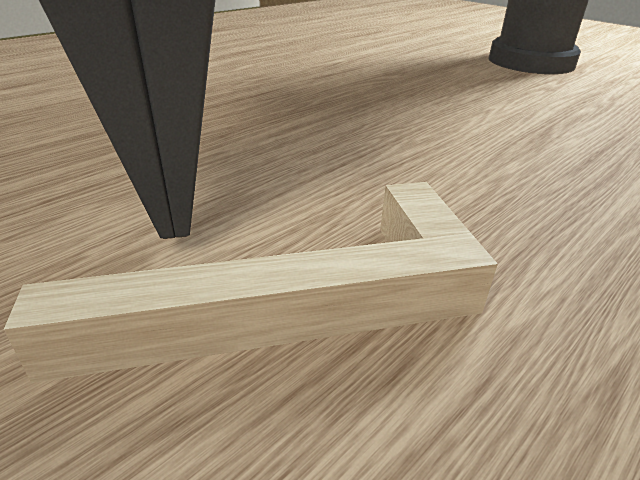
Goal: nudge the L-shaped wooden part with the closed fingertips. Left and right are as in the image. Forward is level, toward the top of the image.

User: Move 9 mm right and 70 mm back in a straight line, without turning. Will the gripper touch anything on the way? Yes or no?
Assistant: Yes
